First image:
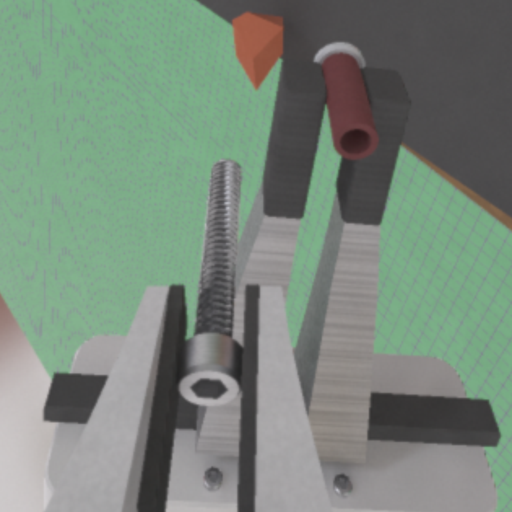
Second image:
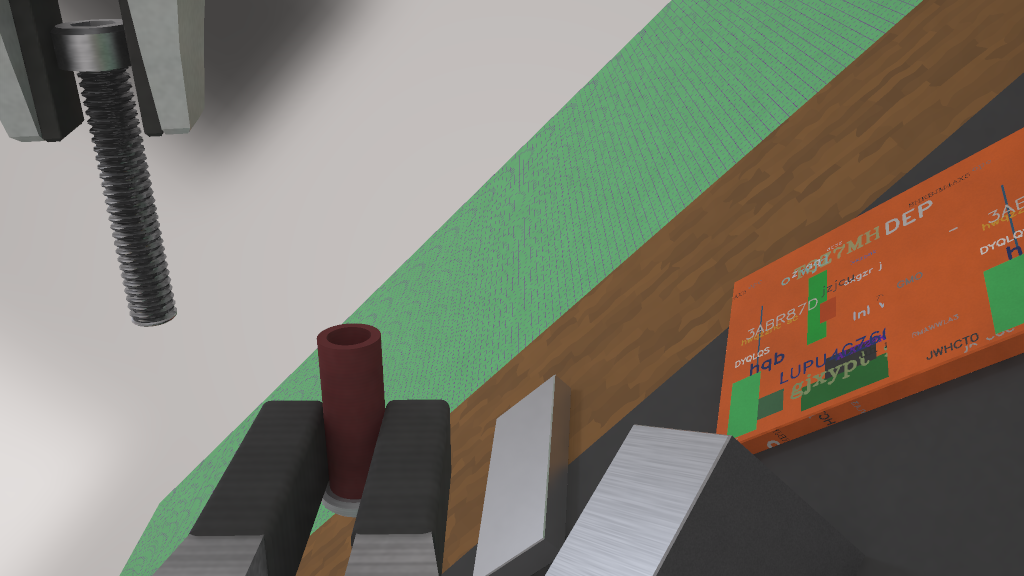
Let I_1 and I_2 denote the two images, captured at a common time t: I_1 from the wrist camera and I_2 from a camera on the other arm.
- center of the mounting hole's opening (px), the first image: (355, 141)
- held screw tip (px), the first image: (226, 169)
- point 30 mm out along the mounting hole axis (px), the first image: (385, 277)
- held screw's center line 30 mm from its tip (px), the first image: (213, 327)
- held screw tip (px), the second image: (154, 317)
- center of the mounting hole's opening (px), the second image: (348, 335)
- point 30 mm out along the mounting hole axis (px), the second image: (333, 126)
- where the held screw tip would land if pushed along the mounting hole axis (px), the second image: (160, 352)
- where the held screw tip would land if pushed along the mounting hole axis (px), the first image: (227, 150)
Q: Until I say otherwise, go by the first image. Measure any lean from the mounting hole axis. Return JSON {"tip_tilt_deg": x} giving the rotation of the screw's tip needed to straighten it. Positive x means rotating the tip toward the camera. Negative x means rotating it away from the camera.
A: {"tip_tilt_deg": -3}
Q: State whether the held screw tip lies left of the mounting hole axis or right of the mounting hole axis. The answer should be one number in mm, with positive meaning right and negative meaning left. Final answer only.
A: -25.5
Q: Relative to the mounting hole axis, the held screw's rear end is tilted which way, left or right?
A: left
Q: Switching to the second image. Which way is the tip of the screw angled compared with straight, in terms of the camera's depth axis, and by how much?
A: Away from the camera, 3°
